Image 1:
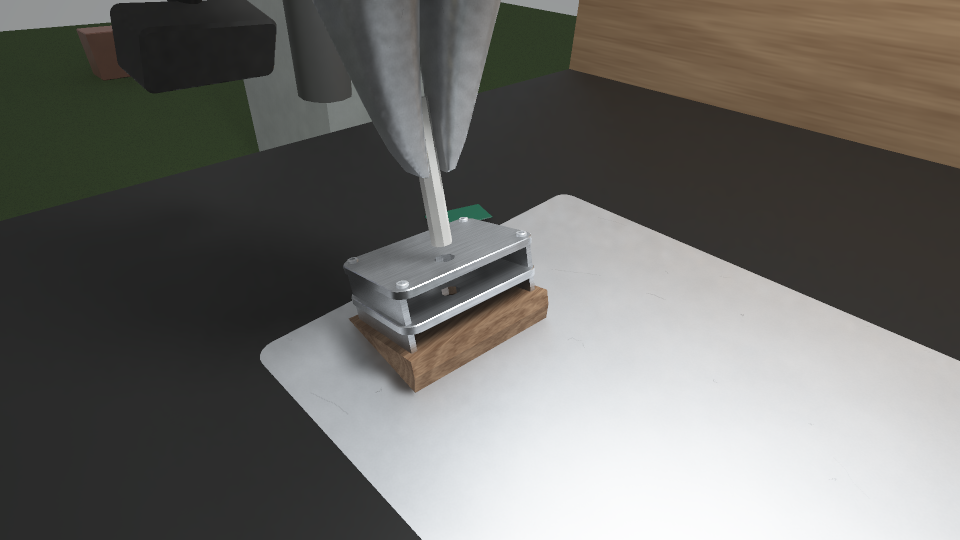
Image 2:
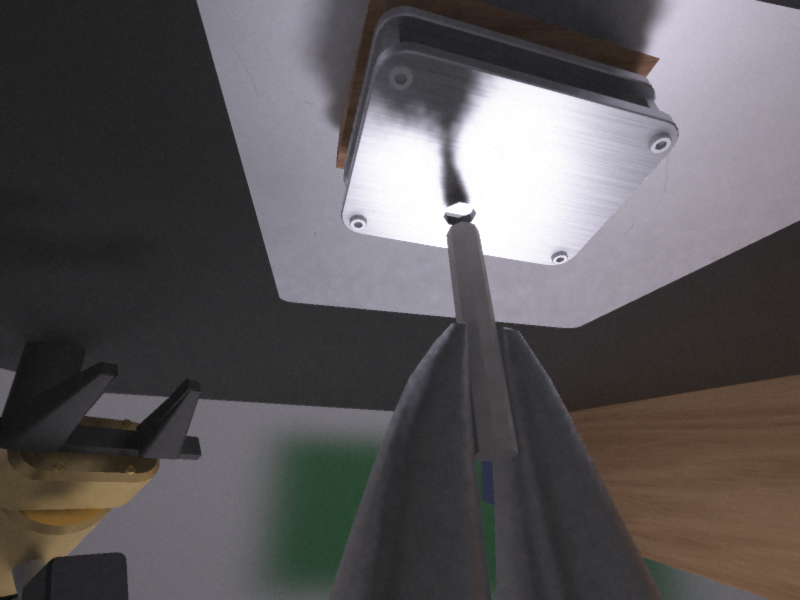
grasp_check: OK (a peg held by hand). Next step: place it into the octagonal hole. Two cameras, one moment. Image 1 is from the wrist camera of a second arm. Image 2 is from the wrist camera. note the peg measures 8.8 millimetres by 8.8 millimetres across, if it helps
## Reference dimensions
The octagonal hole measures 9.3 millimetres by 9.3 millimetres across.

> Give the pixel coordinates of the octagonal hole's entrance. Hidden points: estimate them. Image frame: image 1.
[444, 258]

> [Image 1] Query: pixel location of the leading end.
[442, 243]

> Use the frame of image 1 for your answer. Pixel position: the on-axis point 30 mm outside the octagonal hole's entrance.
[433, 194]

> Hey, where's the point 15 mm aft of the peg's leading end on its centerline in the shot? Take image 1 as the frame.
[436, 211]

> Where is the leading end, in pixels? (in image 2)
[462, 233]

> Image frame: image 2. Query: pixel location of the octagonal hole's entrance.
[459, 215]

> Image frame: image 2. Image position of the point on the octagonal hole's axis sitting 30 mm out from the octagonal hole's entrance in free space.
[471, 298]

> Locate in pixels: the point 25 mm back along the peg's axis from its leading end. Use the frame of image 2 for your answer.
[473, 305]

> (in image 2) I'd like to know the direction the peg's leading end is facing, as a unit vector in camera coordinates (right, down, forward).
[-0.03, -0.82, 0.57]

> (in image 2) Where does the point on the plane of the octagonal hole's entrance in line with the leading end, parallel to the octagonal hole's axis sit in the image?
[460, 215]

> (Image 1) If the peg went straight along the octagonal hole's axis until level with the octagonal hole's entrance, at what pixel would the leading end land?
[444, 258]

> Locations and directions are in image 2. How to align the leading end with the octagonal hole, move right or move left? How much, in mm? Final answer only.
0.1 mm left
